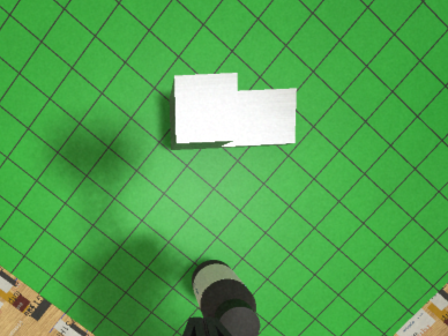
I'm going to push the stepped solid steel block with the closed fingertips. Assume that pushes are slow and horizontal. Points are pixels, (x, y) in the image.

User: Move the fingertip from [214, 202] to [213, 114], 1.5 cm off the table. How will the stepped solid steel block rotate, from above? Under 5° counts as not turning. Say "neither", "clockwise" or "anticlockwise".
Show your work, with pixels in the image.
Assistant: In the image, it goes mostly up.
The center of mass is at [216, 118].
The push's line passes through the center of mass.
Pushing up, through the center of mass, slides it with almost no turn.
Answer: neither
